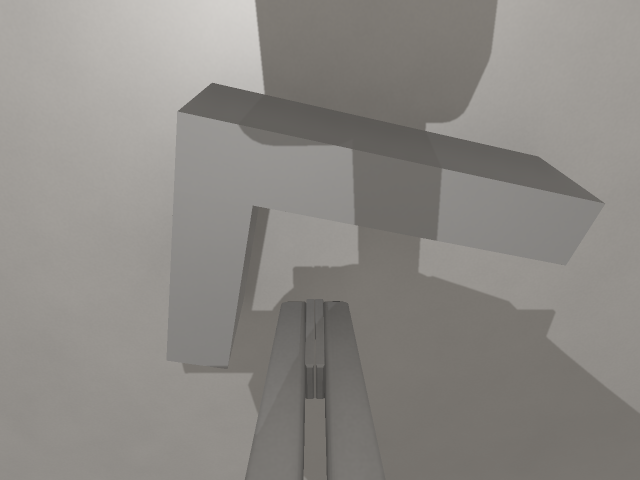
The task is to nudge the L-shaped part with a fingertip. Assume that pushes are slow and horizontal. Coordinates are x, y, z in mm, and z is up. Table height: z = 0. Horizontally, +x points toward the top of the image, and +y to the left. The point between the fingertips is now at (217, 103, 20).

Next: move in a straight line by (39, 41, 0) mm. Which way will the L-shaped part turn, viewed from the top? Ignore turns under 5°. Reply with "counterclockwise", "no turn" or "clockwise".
clockwise

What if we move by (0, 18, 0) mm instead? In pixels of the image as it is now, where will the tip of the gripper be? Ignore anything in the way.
(249, 315)

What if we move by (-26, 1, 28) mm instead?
(313, 475)

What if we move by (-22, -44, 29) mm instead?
(504, 466)
